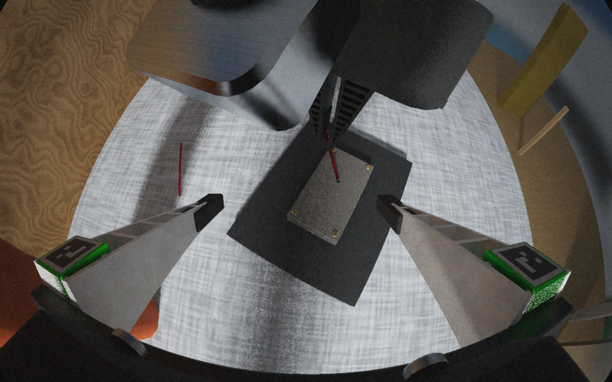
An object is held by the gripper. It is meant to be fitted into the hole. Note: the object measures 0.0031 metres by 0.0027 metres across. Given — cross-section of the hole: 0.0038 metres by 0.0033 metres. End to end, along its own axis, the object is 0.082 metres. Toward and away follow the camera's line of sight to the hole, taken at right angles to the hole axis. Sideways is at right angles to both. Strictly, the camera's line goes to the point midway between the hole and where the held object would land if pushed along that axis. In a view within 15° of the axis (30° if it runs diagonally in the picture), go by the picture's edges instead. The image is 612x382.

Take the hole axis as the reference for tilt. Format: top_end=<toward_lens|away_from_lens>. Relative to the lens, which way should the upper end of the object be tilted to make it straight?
top_end=away_from_lens
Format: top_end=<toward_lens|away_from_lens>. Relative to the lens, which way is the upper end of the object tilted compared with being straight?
top_end=toward_lens
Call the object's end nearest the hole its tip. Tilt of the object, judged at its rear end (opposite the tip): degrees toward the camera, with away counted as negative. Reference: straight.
9°
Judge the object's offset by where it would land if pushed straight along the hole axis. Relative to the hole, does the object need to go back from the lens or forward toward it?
Forward toward the lens, 1.7 mm.
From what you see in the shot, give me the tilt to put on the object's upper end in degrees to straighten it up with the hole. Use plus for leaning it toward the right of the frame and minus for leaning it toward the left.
14°
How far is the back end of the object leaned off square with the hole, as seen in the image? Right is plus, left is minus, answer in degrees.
-14°
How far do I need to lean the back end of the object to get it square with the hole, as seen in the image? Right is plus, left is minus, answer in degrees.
14°
